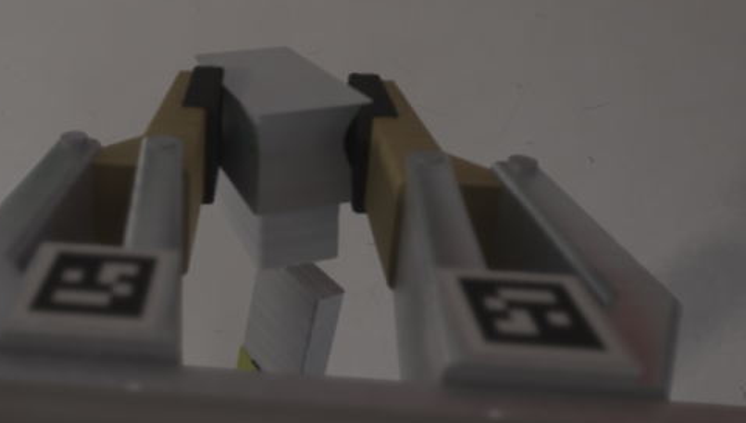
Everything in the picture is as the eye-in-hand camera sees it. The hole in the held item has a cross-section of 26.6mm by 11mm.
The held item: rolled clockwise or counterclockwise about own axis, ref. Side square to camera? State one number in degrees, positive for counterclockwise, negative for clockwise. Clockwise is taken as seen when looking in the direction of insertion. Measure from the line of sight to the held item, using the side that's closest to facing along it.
19
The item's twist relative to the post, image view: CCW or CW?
CW
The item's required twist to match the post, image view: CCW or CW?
CCW
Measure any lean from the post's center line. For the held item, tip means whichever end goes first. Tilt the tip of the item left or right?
Left
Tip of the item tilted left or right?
Right
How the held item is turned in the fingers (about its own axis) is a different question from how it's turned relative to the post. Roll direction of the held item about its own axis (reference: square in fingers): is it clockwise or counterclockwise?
Counterclockwise
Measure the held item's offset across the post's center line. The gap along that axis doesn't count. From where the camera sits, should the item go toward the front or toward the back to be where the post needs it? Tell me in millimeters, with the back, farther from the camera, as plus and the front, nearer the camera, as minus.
+4 mm
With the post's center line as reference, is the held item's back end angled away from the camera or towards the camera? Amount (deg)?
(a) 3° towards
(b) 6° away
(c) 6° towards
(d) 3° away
d
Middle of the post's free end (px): [301, 267]
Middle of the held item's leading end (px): [273, 229]
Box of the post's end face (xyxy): [259, 238, 346, 301]
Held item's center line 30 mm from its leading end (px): [273, 114]
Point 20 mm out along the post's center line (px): [315, 199]
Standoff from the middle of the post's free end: 11 mm
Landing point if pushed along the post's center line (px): [266, 268]
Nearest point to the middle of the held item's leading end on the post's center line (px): [309, 229]
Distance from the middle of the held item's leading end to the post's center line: 9 mm
